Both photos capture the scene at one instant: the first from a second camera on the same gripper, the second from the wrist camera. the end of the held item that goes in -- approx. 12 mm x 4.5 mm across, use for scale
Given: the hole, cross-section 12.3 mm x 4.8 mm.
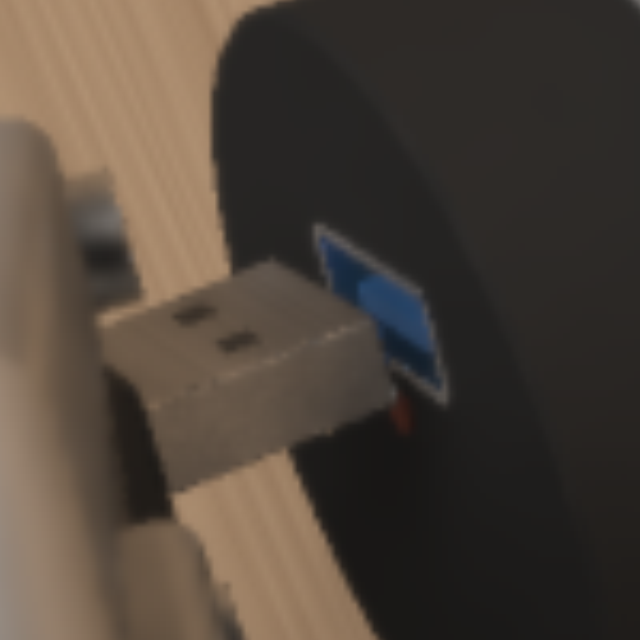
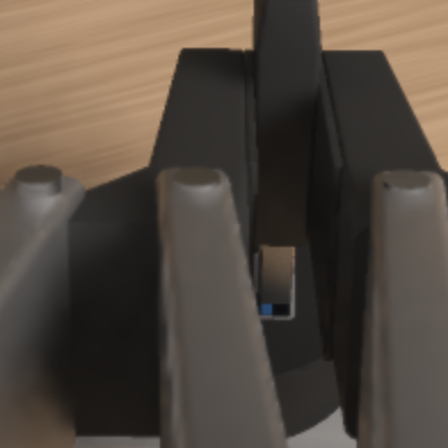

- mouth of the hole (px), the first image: [380, 311]
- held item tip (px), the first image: [336, 328]
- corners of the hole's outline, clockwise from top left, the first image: [318, 231], [421, 300], [445, 395], [341, 321]
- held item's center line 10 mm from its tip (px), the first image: [146, 404]
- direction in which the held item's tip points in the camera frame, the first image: [0.91, -0.33, 0.23]
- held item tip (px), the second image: [274, 274]
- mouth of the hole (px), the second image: [273, 285]
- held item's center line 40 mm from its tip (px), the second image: [285, 43]
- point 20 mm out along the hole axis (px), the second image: [279, 177]
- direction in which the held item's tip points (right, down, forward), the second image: [0.00, 0.76, 0.64]
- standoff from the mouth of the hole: 2 mm
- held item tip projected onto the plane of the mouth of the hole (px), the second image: [273, 285]
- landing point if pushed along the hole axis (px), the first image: [380, 311]
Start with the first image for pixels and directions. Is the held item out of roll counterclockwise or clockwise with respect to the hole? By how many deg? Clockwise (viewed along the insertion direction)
counterclockwise, 1.6 degrees
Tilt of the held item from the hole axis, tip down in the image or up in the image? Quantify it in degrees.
up, 1.1 degrees
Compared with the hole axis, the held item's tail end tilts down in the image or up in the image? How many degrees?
down, 1.1 degrees
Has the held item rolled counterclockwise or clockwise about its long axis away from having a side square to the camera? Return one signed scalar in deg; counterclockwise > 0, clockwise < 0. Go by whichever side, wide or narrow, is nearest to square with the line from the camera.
-21.8
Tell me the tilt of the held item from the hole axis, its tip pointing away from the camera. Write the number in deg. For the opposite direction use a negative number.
1.4
